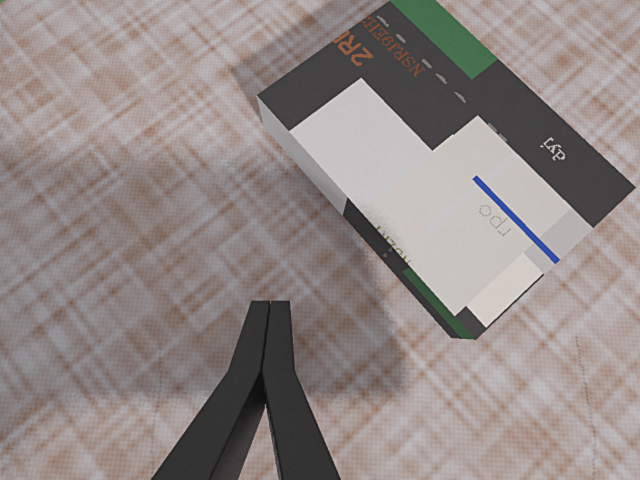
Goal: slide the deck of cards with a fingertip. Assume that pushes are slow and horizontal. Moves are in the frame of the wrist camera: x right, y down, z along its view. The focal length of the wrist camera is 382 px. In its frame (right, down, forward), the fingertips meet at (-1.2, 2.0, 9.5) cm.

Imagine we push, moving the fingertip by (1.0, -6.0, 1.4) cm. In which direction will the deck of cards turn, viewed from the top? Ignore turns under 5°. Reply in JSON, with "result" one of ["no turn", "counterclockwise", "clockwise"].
{"result": "clockwise"}
